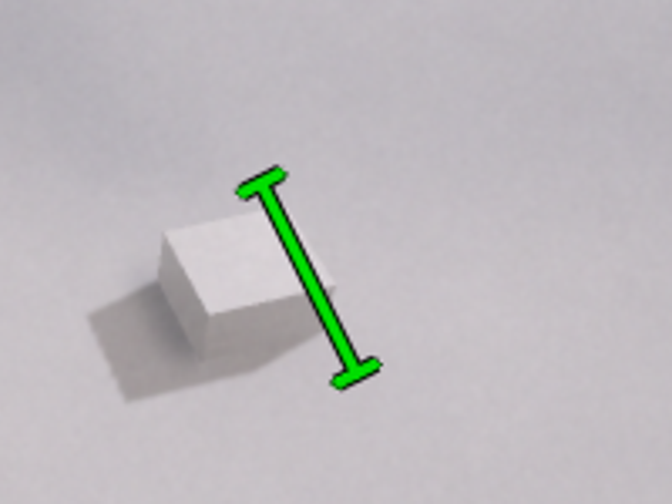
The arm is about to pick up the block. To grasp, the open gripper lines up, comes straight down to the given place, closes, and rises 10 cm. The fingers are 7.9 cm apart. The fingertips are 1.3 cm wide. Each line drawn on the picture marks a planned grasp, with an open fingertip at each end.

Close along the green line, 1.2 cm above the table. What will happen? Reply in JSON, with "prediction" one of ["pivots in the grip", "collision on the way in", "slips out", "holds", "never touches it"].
{"prediction": "holds"}
